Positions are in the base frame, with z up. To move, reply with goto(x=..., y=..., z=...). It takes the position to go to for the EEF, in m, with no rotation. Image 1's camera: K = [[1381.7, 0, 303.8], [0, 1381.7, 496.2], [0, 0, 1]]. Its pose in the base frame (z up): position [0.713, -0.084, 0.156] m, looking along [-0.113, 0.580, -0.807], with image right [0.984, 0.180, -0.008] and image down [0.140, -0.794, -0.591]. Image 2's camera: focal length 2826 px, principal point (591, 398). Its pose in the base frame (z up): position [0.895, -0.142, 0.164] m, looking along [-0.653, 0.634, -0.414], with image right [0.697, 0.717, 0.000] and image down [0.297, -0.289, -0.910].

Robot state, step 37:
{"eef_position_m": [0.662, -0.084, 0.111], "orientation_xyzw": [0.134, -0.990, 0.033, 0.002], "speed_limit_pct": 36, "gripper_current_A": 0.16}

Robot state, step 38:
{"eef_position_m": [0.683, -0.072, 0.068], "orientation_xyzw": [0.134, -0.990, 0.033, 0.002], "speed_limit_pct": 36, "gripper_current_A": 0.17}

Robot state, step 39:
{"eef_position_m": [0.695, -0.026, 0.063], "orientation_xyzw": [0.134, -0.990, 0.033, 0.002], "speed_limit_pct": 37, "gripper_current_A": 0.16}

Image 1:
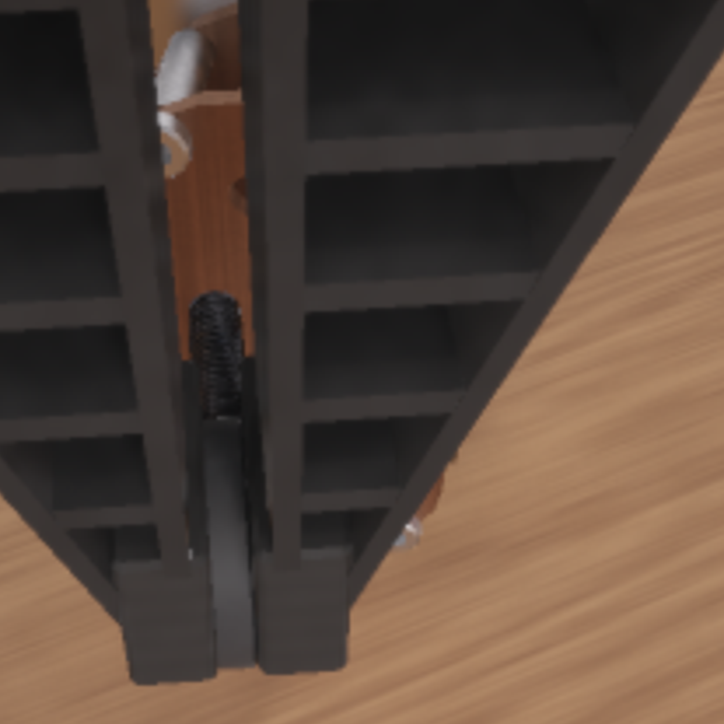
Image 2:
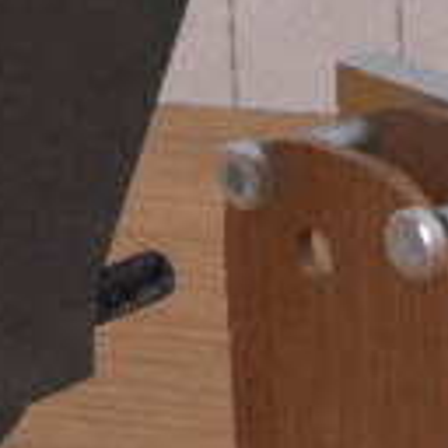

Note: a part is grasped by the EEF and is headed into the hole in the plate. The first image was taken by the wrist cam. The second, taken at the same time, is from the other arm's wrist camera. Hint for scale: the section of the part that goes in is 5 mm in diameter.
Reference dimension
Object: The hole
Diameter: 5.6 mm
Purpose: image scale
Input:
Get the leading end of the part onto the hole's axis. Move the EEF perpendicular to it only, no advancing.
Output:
goto(x=0.695, y=-0.026, z=0.060)

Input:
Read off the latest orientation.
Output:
[0.134, -0.990, 0.033, 0.002]

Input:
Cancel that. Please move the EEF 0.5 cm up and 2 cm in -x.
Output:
goto(x=0.675, y=-0.026, z=0.068)
